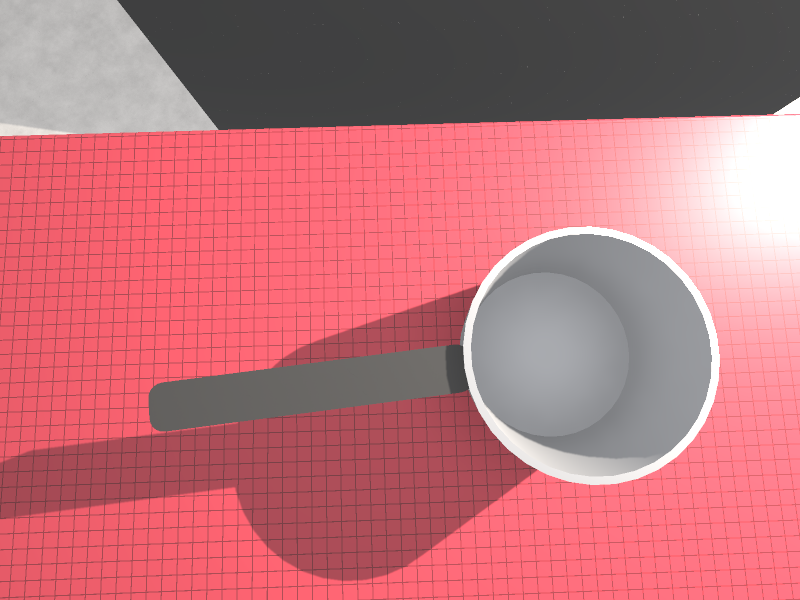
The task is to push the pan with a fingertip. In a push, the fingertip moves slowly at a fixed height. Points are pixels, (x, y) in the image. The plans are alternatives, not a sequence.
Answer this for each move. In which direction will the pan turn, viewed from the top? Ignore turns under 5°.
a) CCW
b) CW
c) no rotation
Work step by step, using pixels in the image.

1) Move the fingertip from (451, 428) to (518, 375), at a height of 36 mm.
Center of mass: (541, 354)
Looking along the push, its line passes 1 mm left of the center of mass.
That leaves almost no lever to turn it.
Answer: c

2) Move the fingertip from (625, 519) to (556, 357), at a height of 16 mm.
Center of mass: (541, 354)
Looking along the push, its line passes 11 mm right of the center of mass.
Pushing on the right turns it counterclockwise.
Answer: a

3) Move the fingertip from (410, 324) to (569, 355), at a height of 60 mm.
Center of mass: (541, 354)
The line of the push goes through the center of mass.
That leaves almost no lever to turn it.
Answer: c
